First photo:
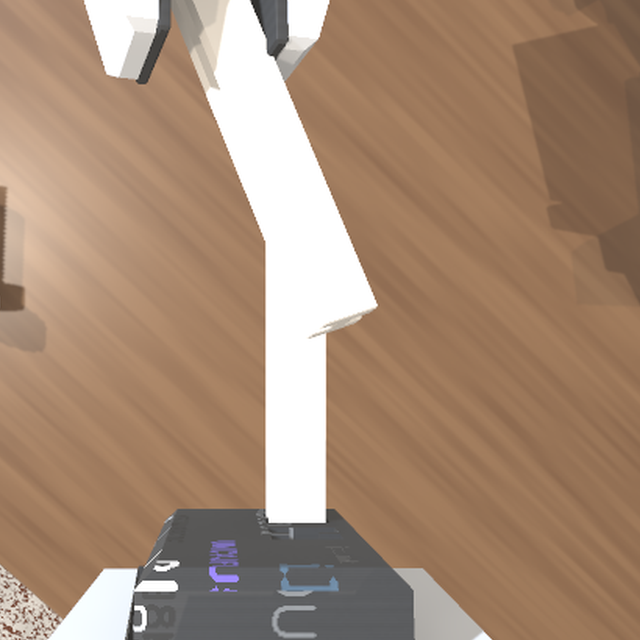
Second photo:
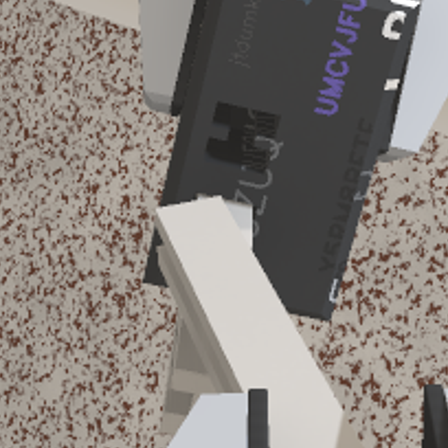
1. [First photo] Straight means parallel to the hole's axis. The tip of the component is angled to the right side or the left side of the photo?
It is angled to the right side.
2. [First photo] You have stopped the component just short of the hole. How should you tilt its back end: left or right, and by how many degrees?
Right, 21.8°
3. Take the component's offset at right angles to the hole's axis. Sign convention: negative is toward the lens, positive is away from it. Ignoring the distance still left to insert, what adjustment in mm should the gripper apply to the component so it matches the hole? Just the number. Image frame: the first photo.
-3.4
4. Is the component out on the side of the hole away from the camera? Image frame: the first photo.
Yes
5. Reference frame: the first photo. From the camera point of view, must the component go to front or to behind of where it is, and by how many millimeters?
To front, 3.4 mm
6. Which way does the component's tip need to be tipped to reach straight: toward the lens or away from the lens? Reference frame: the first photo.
Away from the lens, by 3.6°.
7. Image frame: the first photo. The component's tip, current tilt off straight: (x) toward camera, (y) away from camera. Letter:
x
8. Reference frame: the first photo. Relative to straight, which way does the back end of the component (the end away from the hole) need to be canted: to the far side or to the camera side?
Camera side
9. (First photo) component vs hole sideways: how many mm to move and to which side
4.9 mm, left
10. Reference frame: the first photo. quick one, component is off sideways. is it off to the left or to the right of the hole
to the right
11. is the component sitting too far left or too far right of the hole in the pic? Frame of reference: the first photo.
too far right
